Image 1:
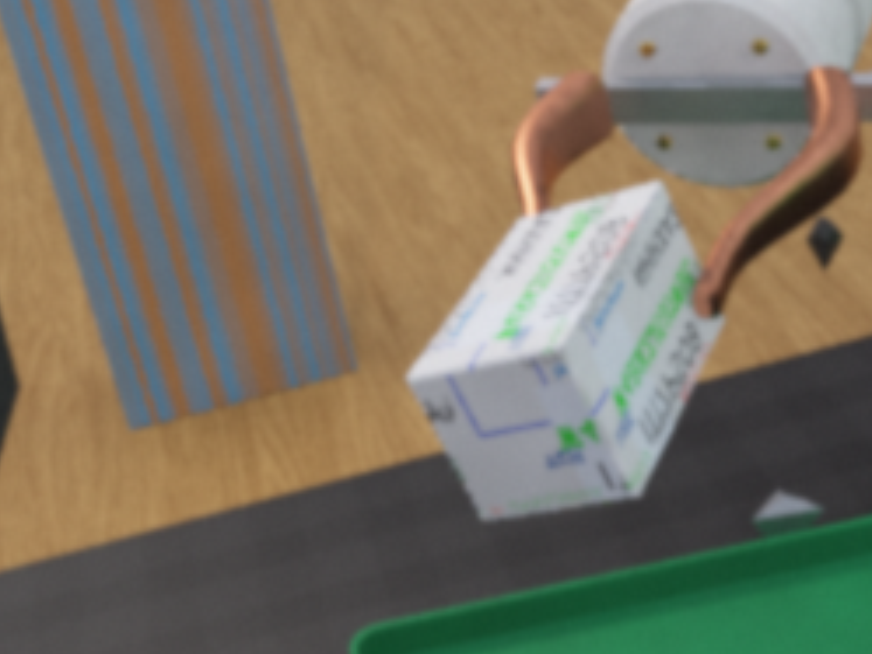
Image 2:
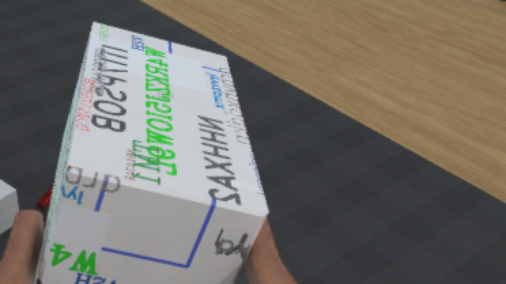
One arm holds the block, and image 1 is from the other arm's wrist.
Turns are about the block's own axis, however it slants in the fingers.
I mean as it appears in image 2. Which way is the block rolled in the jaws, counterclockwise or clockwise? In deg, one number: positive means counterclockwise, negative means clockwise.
-16

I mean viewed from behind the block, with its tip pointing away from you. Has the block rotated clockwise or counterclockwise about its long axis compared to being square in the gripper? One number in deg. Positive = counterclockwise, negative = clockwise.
-16
